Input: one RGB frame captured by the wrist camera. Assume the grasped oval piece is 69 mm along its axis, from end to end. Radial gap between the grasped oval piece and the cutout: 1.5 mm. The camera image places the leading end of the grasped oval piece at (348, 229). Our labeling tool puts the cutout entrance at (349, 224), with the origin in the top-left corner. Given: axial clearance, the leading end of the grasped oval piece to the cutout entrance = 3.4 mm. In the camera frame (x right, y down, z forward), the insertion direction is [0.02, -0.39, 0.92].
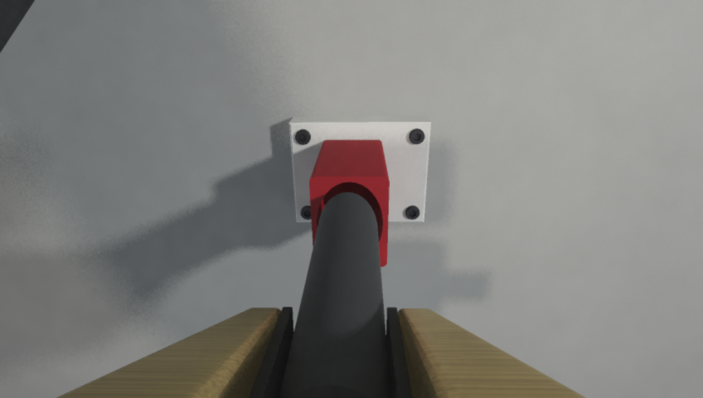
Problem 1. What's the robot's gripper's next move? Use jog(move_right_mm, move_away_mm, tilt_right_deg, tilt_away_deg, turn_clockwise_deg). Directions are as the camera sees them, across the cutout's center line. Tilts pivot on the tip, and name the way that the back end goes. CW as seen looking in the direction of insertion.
jog(0.4, 0.0, 0, 0, 0)
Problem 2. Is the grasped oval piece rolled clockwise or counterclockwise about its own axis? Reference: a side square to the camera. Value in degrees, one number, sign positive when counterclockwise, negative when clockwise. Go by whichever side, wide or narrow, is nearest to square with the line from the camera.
4
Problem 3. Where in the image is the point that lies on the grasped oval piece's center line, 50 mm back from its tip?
(339, 354)
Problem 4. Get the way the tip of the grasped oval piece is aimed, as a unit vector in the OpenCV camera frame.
[0.02, -0.39, 0.92]
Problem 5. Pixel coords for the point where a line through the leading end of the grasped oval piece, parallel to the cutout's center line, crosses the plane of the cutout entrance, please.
(348, 224)
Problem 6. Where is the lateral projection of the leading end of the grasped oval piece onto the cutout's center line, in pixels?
(349, 229)
